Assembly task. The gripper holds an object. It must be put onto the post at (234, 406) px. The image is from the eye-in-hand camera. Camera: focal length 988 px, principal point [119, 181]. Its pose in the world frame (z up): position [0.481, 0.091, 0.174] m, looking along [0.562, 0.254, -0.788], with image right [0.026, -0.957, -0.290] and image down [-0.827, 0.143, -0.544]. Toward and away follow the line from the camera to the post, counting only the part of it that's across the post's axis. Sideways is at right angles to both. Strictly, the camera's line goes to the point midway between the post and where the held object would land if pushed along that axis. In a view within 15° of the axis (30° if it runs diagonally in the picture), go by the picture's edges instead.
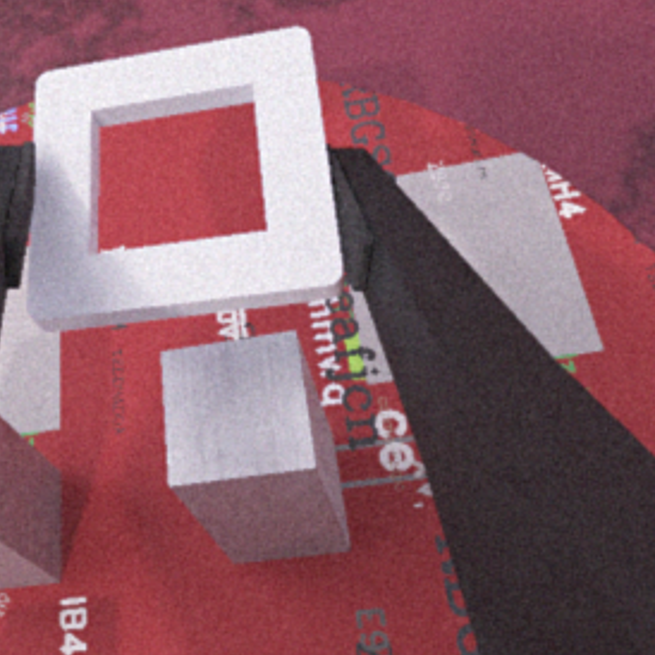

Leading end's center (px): [180, 183]
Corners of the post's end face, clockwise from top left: [161, 351], [295, 330], [315, 467], [169, 486]
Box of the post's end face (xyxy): [161, 330, 315, 486]
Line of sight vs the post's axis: 23.7°
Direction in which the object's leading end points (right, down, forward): [0.26, 0.51, 0.82]
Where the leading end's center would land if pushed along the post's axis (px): [210, 251]
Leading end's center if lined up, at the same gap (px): [202, 348]
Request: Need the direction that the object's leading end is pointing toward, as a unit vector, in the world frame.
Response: [0.04, 0.03, -1.00]
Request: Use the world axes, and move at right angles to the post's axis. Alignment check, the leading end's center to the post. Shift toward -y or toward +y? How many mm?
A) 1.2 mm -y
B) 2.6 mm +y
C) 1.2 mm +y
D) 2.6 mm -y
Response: D
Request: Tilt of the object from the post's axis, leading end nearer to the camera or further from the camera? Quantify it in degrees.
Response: Further, 2.9°
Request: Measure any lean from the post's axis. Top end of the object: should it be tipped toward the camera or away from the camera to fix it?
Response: away
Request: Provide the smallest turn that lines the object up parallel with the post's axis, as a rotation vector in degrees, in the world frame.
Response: [-2, 2, 0]
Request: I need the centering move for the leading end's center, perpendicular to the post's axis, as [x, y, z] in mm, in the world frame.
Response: [-25.1, -2.6, 0.0]
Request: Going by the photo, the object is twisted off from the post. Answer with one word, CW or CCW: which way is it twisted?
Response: CW
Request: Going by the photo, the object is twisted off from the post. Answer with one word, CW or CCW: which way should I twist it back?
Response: CCW
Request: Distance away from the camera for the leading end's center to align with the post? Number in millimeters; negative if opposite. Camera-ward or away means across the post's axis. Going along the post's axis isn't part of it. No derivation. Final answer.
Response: -24.3
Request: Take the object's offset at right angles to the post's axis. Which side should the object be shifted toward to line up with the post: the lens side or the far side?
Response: the lens side
